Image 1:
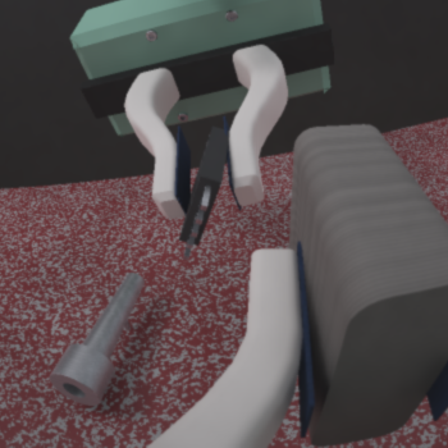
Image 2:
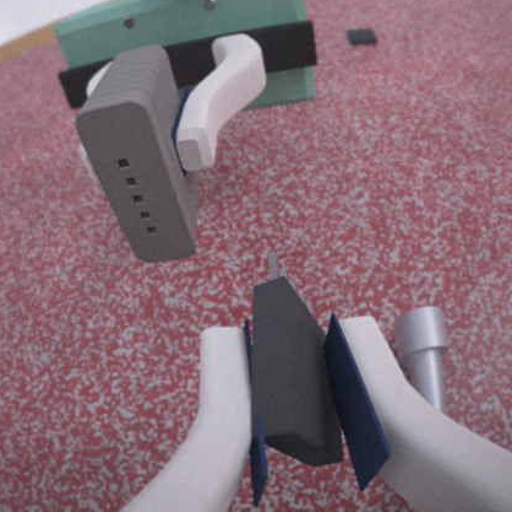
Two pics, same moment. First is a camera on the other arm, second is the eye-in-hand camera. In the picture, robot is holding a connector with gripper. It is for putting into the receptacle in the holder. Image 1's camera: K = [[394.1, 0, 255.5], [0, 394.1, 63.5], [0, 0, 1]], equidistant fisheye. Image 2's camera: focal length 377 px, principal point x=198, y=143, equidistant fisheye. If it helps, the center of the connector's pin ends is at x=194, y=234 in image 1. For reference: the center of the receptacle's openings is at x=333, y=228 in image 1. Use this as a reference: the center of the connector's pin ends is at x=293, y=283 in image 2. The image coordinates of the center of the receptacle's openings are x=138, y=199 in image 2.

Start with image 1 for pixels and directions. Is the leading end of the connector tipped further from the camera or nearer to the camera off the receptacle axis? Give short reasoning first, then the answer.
Leading end at x=194, y=234
30 mm back along its center line: x=208, y=170
If it were straight, that would be at x=201, y=174
The difference has a component of 3.1 px nearer to the camera
At about 2.59 px/mm, that's 3.1 / 2.59 = 1.2 mm
Its rear end leans asin(1.2 / 30) = 2° that way, so its leading end points further from the camera
Answer: further
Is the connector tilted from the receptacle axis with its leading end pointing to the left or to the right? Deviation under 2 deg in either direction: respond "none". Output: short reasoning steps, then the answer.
Leading end at x=194, y=234
30 mm back along its center line: x=208, y=170
If it were straight, that would be at x=201, y=174
The difference has a component of 7.7 px to the right
At about 3.05 px/mm, that's 7.7 / 3.05 = 2.5 mm
Its rear end leans asin(2.5 / 30) = 5° that way, so its leading end points to the left
Answer: left
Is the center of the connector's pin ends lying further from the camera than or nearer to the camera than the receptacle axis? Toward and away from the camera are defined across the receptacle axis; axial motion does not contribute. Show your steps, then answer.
Image 1: leading end at x=194, y=234, receptacle at x=333, y=228
Image 2: leading end at x=293, y=283, receptacle at x=138, y=199
Let g be the gap along the axis, d the offset away from image 1's camera, and s the offset to the right in image 1
s ≈ -32.1 mm
In image 1 it looks 9.1 mm out along the axis: 0.68 g - 0.7 d - 0.2 s = 9.1
In image 2 it looks 10.9 mm out along the axis: 0.65 g + 0.69 d + 0.32 s = 10.9
Solving: g = 18.0 mm, d = 13.7 mm
Answer: further
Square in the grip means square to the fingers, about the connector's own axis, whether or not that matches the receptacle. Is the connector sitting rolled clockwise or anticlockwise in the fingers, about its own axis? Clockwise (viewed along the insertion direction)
anticlockwise
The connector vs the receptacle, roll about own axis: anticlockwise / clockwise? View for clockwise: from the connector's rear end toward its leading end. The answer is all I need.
anticlockwise
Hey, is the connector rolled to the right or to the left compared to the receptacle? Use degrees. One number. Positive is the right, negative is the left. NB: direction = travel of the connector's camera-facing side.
19
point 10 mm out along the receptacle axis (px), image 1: x=323, y=200
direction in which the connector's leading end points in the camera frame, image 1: [-0.02, 0.33, -0.94]
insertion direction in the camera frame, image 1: [0.06, 0.29, -0.96]
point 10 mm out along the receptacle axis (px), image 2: x=131, y=230
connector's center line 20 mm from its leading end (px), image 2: x=300, y=367
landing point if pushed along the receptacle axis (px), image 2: x=280, y=225
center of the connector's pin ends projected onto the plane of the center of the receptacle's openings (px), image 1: x=189, y=284
